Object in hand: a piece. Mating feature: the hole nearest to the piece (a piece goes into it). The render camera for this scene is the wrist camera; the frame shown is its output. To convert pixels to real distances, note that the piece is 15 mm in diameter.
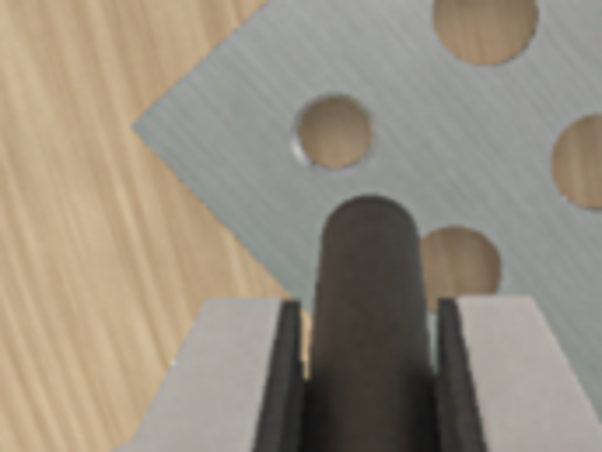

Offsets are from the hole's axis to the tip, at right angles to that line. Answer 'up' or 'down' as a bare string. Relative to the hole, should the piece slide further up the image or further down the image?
up
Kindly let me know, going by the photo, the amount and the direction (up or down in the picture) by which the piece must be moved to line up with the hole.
Up, 1.5 mm
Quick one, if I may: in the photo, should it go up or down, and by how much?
Up, 1.5 mm
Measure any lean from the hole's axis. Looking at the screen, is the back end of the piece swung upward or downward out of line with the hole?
downward
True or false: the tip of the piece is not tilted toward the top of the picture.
False
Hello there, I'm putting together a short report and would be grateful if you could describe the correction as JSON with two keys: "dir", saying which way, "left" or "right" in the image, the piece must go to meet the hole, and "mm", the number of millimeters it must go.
{"dir": "left", "mm": 7.5}
